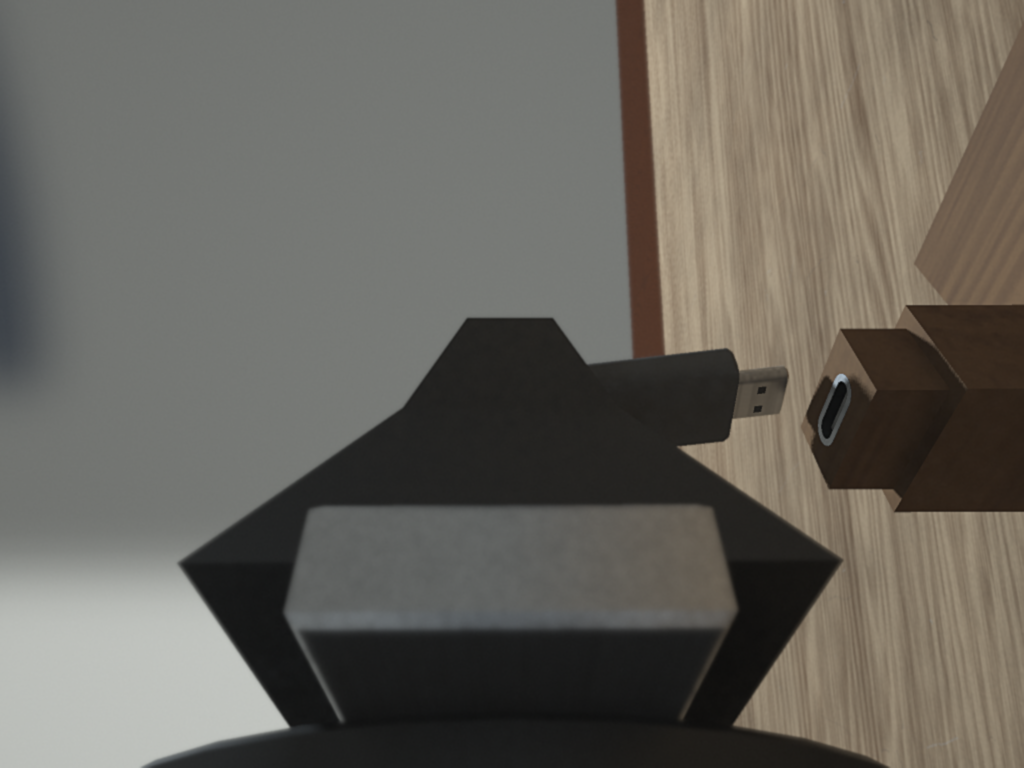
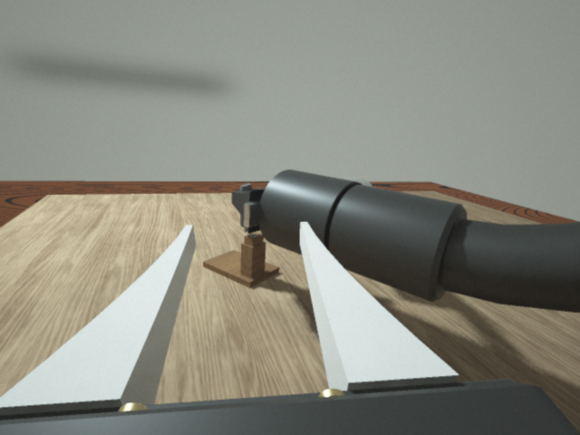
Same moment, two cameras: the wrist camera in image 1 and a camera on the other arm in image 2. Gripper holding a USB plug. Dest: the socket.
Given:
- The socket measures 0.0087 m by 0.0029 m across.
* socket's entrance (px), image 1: (834, 410)
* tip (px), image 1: (782, 390)
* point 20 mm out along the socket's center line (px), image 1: (670, 411)
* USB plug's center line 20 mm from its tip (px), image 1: (631, 406)
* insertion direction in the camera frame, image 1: [1.00, 0.00, 0.00]
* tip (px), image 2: (247, 231)
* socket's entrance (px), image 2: (254, 235)
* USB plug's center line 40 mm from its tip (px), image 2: (246, 193)
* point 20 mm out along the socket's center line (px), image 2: (254, 216)
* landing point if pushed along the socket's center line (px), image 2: (247, 234)
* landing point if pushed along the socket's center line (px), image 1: (808, 390)

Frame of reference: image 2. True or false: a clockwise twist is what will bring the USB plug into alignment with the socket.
False

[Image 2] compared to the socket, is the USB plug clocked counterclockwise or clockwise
clockwise

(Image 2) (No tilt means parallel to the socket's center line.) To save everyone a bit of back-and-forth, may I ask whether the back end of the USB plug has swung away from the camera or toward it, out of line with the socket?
Toward

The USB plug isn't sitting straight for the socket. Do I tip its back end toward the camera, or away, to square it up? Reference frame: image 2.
Away

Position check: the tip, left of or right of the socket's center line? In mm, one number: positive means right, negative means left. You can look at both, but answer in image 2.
-7.0

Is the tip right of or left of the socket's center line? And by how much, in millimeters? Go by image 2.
left, 7.0 mm

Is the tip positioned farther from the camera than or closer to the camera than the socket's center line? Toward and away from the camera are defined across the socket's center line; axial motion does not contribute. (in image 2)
farther

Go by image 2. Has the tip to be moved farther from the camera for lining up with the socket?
no

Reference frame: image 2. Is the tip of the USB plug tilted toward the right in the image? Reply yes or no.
yes
